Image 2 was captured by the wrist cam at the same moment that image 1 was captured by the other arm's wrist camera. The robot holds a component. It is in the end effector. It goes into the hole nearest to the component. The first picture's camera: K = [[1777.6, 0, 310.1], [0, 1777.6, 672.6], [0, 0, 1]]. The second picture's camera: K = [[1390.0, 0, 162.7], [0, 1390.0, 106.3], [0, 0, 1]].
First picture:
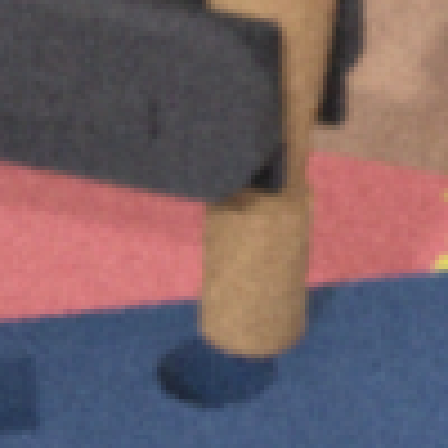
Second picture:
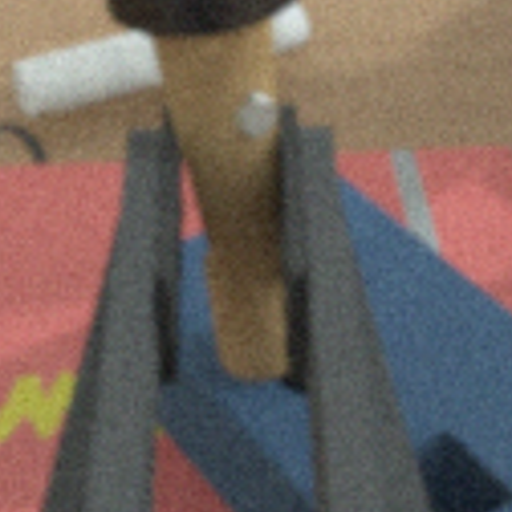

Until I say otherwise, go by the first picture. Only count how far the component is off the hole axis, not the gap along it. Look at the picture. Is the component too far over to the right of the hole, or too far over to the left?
right
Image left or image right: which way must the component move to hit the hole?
Image left
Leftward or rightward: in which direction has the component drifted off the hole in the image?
Rightward
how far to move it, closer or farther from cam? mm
closer, 4.2 mm
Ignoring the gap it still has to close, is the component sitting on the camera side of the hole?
No
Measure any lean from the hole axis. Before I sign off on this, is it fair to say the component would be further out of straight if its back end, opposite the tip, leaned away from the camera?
Yes
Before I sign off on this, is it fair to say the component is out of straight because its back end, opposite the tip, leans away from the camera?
Yes
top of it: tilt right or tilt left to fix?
left
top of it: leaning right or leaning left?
right
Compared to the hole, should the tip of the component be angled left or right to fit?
Right.
